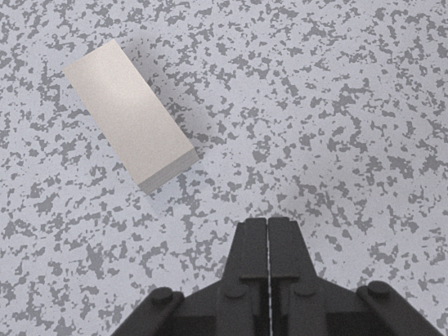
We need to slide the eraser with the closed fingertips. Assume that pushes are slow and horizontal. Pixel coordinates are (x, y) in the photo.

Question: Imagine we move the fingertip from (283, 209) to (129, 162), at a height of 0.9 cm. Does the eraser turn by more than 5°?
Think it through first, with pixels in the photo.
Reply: In the photo, it goes mostly left.
The center of mass is at (130, 114).
The push's line passes below the center of mass.
Pushing left, below the center of mass, turns it clockwise.
Answer: Yes.
